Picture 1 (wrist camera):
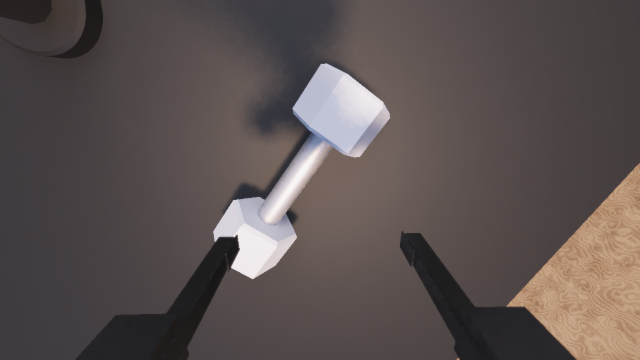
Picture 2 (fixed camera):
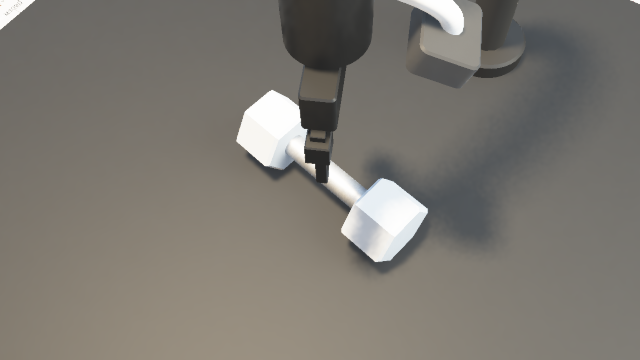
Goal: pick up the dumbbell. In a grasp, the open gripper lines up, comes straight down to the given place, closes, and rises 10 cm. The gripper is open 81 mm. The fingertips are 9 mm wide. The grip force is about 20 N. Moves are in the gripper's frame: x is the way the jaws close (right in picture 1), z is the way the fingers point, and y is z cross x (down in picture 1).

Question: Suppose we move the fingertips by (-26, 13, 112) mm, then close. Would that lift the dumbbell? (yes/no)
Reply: no

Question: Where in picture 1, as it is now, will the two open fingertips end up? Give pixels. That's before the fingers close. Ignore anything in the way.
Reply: (248, 186) and (334, 185)

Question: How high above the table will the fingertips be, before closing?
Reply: 37 mm
